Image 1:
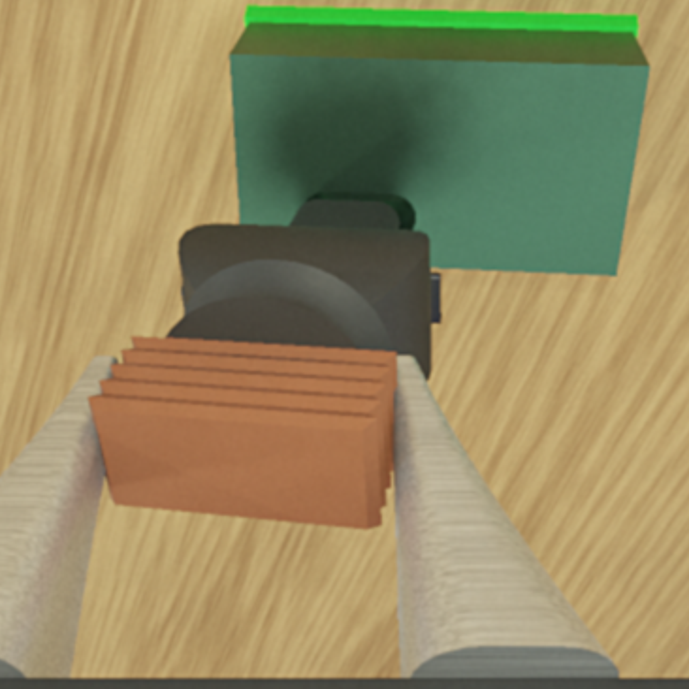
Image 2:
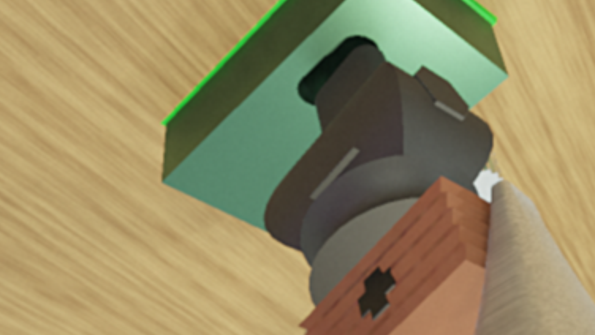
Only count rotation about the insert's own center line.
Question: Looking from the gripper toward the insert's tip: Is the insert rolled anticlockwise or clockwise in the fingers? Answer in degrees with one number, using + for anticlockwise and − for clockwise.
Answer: 3

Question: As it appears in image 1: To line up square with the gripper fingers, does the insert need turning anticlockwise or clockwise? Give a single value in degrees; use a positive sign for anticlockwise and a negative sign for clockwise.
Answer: -3
